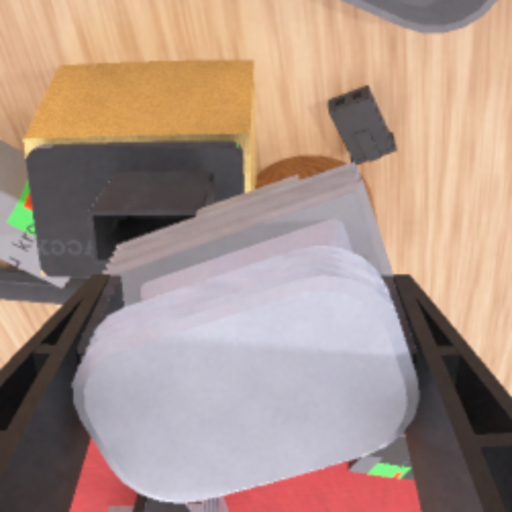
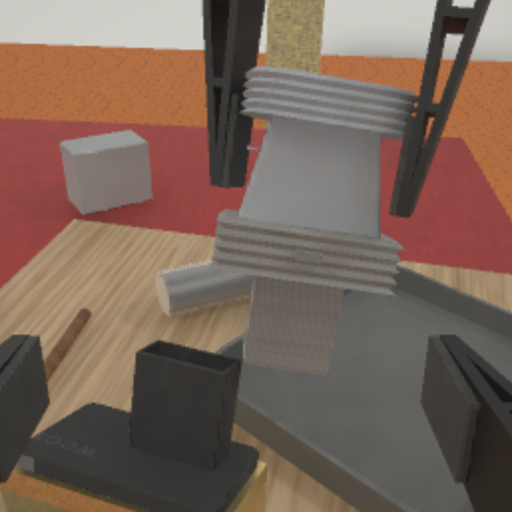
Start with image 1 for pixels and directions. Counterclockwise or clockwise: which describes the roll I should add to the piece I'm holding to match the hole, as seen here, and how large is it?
Clockwise, 20°.

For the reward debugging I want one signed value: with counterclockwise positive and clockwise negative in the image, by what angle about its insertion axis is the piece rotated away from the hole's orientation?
20°

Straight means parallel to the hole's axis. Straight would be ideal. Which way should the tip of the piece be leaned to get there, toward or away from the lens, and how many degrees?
Toward the lens, 2°

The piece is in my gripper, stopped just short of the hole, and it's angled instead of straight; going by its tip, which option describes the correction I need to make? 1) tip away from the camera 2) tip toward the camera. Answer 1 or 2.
2

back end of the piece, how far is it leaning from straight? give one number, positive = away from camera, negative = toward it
-2°

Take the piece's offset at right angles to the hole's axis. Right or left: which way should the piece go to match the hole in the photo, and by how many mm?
Left, 22.9 mm

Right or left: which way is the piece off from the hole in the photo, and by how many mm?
Right, 22.9 mm

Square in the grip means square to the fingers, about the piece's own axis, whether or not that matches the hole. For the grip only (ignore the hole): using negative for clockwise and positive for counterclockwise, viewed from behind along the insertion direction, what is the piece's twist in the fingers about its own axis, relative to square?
20°

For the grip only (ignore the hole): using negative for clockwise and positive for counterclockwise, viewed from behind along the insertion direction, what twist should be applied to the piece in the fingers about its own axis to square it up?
-20°

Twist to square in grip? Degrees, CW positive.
+20°

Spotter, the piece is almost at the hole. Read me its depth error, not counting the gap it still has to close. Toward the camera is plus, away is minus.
+14.1 mm
